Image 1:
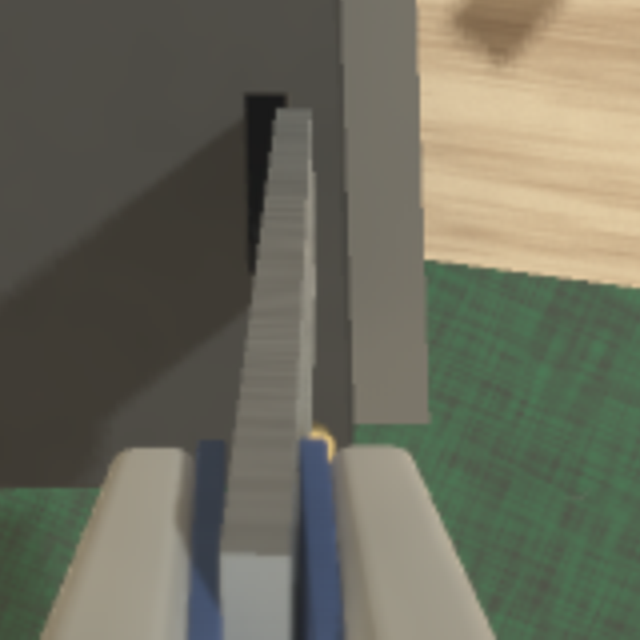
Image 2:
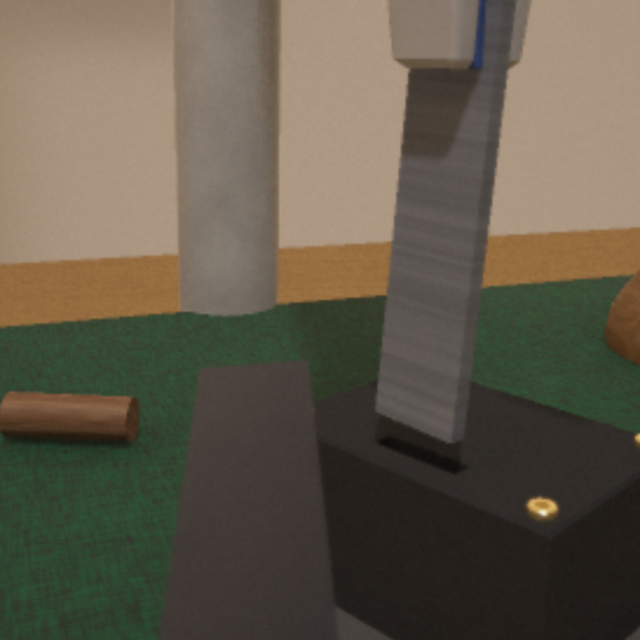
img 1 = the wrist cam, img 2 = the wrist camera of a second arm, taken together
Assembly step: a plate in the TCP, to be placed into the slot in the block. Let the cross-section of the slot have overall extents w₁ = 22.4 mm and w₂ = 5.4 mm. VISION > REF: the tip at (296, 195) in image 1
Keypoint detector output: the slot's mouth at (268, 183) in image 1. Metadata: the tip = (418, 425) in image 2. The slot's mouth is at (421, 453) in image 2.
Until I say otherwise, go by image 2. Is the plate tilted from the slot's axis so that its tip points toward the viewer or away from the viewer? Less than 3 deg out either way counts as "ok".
ok
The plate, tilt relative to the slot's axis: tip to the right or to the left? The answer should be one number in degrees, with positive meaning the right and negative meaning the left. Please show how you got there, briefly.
Tip at (418, 425)
50 mm back along its center line: (443, 191)
If it were straight, that would be at (427, 191)
The difference has a component of 16.4 px to the right
At about 5.01 px/mm, that's 16.4 / 5.01 = 3.3 mm
Its rear end leans asin(3.3 / 50) = 4° that way, so its tip points to the left
Answer: -4
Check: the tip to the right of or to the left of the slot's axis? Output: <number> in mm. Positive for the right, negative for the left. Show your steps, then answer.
Tip at (418, 425), slot at (421, 453)
Gap along the axis ≈ 7.9 mm
Pushed straight in, it lands at (416, 460)
Its miss has a component of 4.1 px to the left
Scale that way ≈ 4.64 px/mm
Offset = 4.1 / 4.64 = 0.9 mm
Answer: -0.9
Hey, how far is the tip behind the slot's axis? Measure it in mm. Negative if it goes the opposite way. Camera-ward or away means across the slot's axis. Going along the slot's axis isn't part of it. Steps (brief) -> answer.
Image 2: tip at (418, 425), slot at (421, 453)
Image 1: tip at (296, 195), slot at (268, 183)
Let g be the gap along the axis, d the offset away from image 2's camera, and s the offset to the right in image 2
s ≈ -0.9 mm
In image 2 it looks 5.8 mm out along the axis: 0.91 g + 0.41 d = 5.8
In image 1 it looks 3.2 mm across the axis (right is positive): -0.79 d - 0.62 s = 3.2
Solving: g = 7.9 mm, d = -3.3 mm
Answer: -3.3
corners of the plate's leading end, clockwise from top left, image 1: (276, 106), (311, 106), (315, 283), (280, 283)
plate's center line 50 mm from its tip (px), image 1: (282, 387)
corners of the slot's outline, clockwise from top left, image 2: (374, 441), (390, 435), (469, 465), (454, 473)
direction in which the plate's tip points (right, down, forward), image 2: [-0.09, 0.97, 0.21]
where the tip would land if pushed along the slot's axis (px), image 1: (293, 171)
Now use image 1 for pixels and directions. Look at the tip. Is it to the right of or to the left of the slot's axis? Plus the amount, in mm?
right, 3.2 mm
